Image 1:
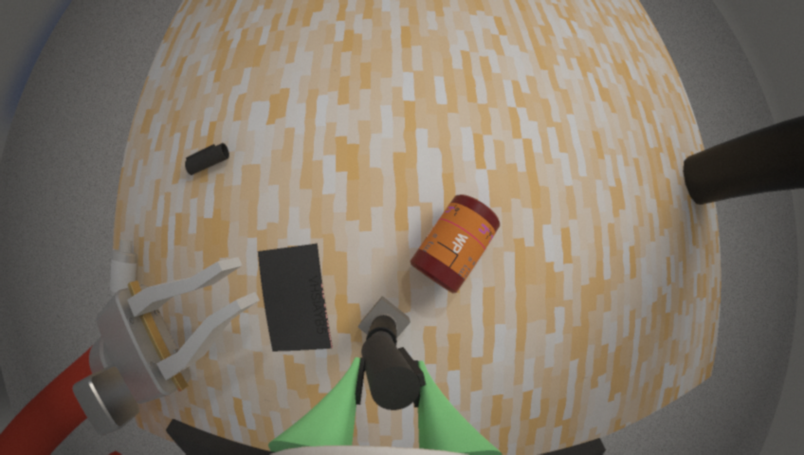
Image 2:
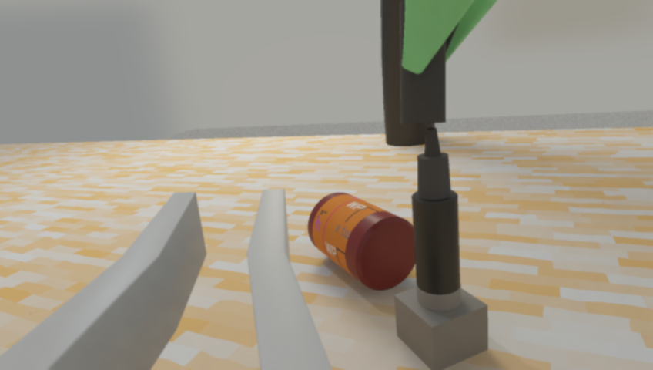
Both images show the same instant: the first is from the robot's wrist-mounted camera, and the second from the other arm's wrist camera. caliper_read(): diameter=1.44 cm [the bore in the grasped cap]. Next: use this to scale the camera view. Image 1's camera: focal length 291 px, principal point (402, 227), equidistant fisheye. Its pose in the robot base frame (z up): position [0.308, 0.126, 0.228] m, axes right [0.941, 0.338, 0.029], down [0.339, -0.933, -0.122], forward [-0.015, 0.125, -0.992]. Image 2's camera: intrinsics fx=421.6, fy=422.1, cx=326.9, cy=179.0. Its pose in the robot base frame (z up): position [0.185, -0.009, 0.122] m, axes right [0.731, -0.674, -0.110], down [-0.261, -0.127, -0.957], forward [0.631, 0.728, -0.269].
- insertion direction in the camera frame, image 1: [-0.03, 0.12, 0.99]
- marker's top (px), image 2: (431, 128)
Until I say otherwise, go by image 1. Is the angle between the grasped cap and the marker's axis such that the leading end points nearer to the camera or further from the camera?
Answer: further
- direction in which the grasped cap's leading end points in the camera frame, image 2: [0.03, 0.99, 0.12]
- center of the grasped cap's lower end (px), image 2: (423, 123)
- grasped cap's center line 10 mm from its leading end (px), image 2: (422, 96)
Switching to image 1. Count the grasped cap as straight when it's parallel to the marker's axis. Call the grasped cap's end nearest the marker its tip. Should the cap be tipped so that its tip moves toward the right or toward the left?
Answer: Its tip should move toward the right.
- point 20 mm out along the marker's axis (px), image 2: (429, 73)
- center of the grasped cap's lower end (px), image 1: (378, 351)
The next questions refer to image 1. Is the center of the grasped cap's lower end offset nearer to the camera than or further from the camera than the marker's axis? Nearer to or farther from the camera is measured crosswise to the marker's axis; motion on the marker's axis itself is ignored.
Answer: nearer
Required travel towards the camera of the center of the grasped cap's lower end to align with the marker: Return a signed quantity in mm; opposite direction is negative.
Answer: -3.0
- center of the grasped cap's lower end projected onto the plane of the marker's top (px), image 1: (379, 350)
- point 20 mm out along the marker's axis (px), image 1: (376, 371)
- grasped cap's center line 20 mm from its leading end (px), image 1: (385, 365)
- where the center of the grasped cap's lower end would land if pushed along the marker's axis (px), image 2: (423, 128)
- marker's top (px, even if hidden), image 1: (379, 356)
